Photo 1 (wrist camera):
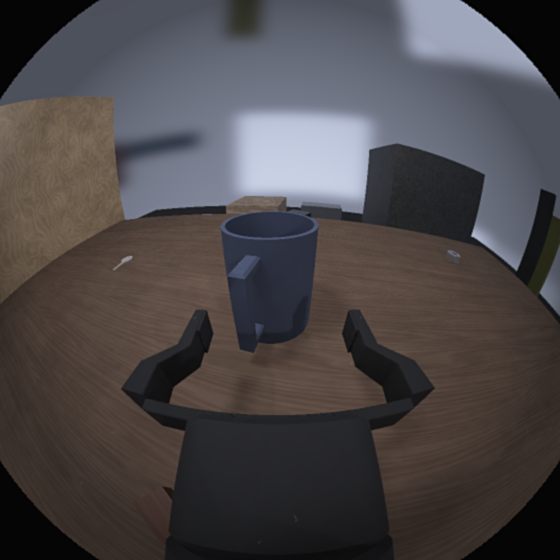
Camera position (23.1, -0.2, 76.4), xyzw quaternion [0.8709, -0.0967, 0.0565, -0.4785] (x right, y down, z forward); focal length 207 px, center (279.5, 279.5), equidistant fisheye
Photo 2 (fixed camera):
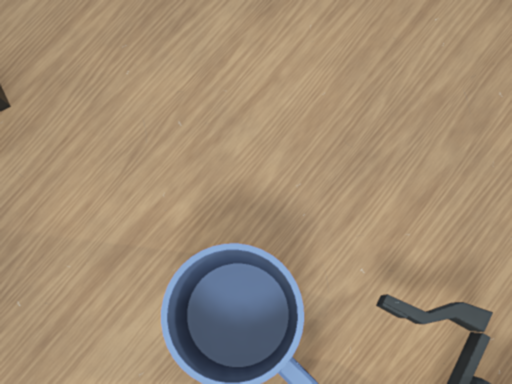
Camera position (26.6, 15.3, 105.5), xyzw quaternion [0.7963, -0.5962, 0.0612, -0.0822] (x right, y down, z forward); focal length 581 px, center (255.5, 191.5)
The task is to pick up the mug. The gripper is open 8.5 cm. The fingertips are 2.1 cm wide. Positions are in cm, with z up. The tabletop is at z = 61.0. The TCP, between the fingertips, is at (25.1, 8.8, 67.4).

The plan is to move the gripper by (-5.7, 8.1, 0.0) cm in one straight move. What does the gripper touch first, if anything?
The mug

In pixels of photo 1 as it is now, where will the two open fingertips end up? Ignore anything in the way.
(160, 270) and (243, 269)

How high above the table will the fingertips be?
6.4 cm

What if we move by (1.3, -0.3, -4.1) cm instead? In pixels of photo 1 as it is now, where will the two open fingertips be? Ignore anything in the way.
(239, 360) and (349, 358)

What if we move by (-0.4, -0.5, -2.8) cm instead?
(214, 356) and (334, 356)

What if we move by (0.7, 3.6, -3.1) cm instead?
(227, 318) and (326, 318)
